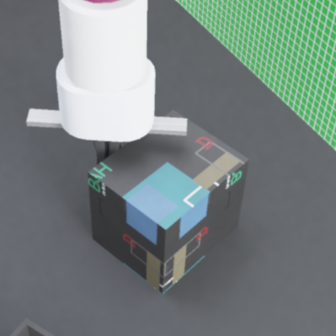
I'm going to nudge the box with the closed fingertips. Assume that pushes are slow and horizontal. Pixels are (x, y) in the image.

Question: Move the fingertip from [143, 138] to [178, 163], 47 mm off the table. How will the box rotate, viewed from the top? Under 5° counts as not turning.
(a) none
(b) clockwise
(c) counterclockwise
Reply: b
